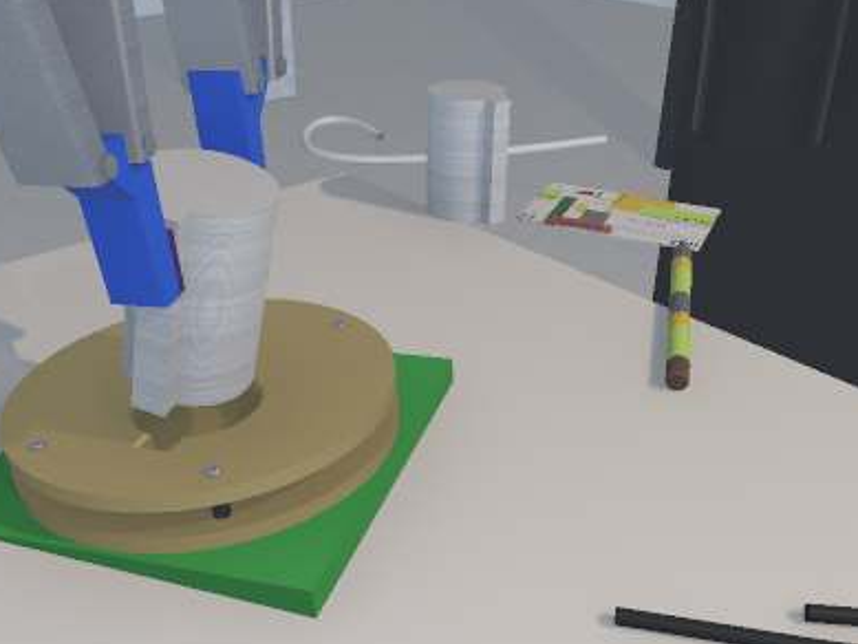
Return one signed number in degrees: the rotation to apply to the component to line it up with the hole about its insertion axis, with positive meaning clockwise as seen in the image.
3

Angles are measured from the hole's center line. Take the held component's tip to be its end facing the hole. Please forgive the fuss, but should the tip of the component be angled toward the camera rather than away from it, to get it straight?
Yes

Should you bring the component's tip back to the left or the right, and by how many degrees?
The right, 14°

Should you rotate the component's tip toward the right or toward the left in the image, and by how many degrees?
Toward the right, 14°

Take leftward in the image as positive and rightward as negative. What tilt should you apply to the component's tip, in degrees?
-14°
